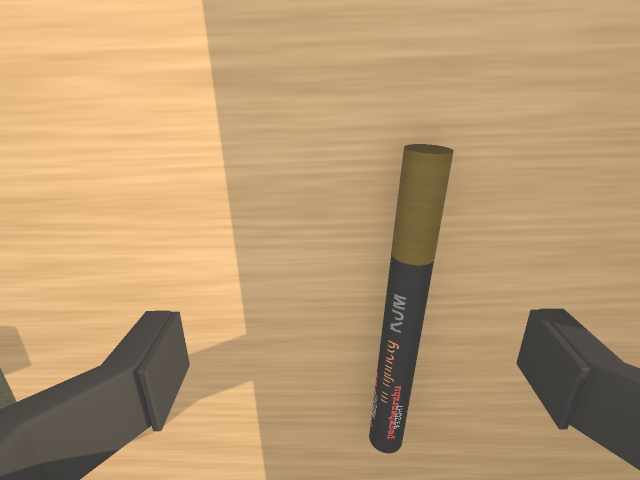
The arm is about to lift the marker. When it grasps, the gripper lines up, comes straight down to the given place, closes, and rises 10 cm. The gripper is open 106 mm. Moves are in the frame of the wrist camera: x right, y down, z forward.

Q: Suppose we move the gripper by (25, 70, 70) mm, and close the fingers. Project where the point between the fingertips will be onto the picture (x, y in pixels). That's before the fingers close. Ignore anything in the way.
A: (391, 443)

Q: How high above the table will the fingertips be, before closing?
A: 7 mm

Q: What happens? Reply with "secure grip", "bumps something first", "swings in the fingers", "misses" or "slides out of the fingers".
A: secure grip
